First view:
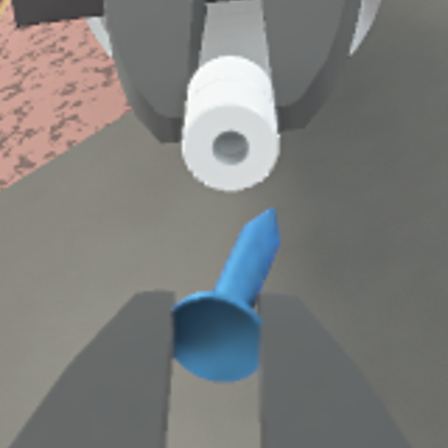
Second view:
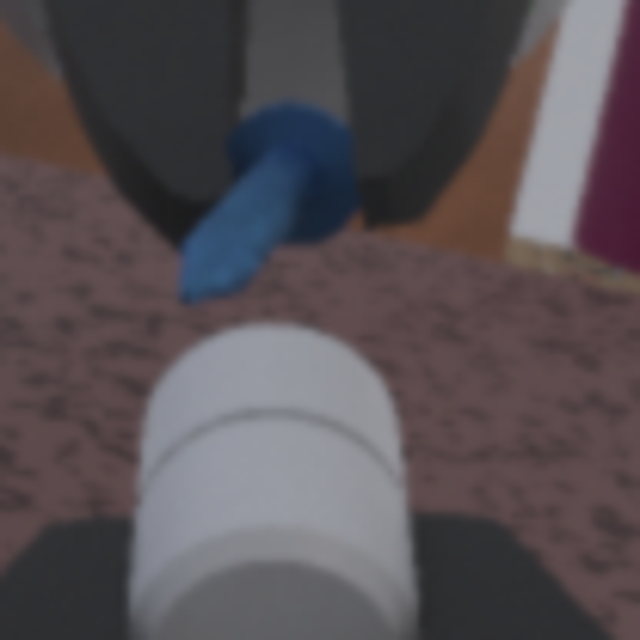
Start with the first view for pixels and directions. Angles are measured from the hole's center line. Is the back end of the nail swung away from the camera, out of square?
Yes
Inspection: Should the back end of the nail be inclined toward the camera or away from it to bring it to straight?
The back end should be inclined 4.7° toward the camera.
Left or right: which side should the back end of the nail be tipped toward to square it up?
Right
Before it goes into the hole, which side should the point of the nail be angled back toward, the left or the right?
It should be angled back toward the left.
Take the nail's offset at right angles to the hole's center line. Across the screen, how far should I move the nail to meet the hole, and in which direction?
5 mm to the left
